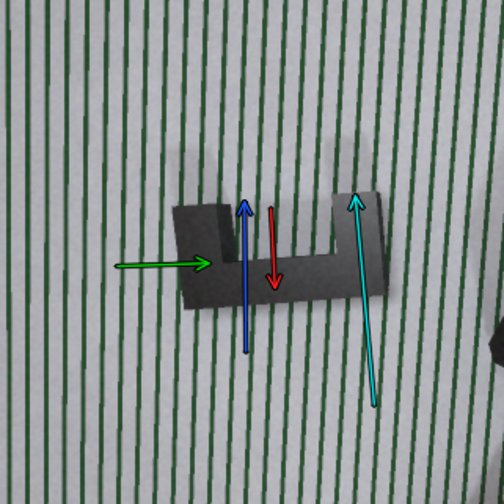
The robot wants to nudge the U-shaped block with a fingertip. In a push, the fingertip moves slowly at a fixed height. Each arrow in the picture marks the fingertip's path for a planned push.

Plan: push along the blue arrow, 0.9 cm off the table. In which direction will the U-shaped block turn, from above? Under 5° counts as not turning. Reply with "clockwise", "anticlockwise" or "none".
clockwise
